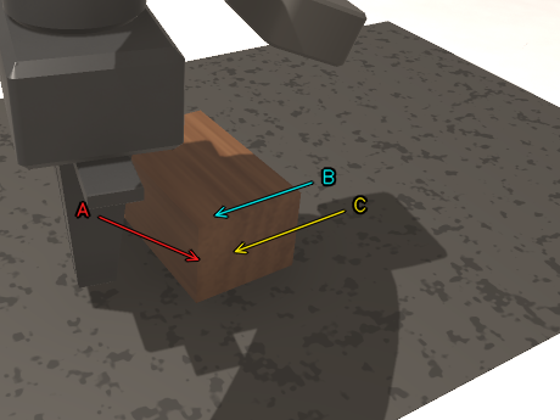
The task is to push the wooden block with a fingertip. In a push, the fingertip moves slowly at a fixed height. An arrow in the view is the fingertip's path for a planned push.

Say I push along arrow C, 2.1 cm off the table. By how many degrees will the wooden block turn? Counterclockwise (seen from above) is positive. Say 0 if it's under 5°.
-35

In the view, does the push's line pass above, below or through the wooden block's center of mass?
Below it

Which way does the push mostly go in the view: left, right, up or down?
left

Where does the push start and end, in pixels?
From (344, 211) to (235, 251)
